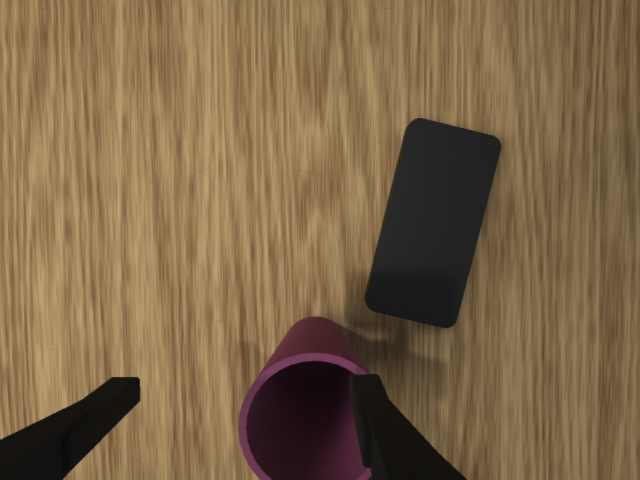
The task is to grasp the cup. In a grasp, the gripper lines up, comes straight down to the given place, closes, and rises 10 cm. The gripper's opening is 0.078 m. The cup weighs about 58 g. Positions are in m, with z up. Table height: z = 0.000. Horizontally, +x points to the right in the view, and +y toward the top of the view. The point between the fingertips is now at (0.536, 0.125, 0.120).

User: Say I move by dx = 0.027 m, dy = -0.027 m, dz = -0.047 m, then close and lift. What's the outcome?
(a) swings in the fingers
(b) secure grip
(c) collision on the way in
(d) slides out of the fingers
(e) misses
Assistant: b

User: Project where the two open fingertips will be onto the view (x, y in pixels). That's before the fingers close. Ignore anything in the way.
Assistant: (240, 398) and (393, 397)

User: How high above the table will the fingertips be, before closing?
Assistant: 0.073 m

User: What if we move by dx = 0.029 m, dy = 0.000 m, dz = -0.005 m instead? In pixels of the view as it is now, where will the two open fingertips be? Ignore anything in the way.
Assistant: (221, 382) and (421, 380)

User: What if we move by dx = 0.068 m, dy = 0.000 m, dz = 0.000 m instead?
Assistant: (321, 388) and (528, 386)

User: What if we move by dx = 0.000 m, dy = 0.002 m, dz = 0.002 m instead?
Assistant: (138, 386) and (350, 383)

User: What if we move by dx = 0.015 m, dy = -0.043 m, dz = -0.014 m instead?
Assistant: (196, 474) and (382, 472)
